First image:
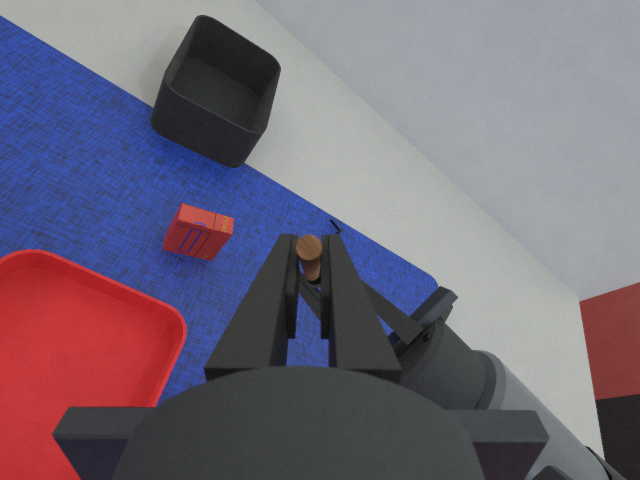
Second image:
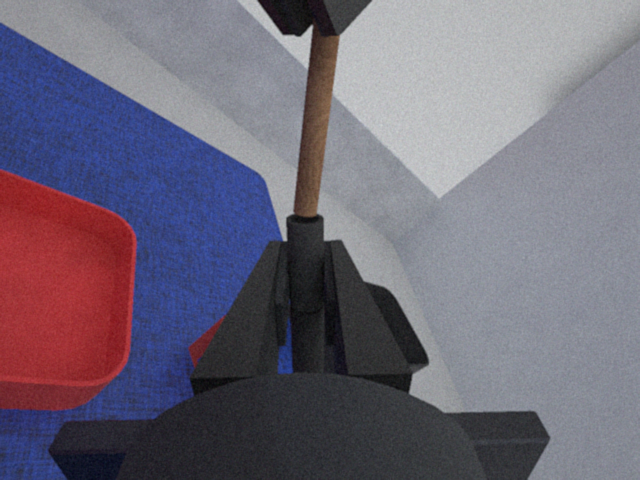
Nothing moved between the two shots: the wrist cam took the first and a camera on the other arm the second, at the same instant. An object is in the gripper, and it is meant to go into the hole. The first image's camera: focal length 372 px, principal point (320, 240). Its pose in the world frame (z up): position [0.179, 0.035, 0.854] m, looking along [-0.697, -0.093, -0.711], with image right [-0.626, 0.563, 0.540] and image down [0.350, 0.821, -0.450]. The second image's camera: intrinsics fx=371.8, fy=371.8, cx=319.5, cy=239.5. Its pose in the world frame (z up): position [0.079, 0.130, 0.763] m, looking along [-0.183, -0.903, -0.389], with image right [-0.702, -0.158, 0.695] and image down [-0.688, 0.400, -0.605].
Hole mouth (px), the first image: (314, 276)
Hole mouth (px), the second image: (304, 218)
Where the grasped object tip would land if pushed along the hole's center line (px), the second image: (305, 216)
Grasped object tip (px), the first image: (311, 273)
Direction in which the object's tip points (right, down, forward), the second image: [-0.13, 0.92, 0.37]
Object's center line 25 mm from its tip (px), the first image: (311, 266)
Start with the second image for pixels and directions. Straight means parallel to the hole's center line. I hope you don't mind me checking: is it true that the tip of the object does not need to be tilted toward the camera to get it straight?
Yes
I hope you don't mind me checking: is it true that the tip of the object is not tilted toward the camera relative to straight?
No
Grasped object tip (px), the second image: (304, 212)
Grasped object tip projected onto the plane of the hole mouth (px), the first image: (311, 273)
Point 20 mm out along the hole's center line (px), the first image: (311, 277)
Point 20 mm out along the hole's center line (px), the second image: (303, 148)
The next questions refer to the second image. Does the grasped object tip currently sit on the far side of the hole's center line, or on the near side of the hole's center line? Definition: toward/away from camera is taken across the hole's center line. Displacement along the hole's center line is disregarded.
Far side
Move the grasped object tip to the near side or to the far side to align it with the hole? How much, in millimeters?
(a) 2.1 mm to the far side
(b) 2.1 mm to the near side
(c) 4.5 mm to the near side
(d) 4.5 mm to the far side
b
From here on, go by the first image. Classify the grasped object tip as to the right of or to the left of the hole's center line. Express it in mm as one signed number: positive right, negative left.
-1.4
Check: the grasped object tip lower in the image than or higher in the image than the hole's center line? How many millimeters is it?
1.5 mm higher
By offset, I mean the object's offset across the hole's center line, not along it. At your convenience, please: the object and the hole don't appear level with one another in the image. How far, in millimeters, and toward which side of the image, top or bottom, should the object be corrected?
Toward the bottom, 1.5 mm
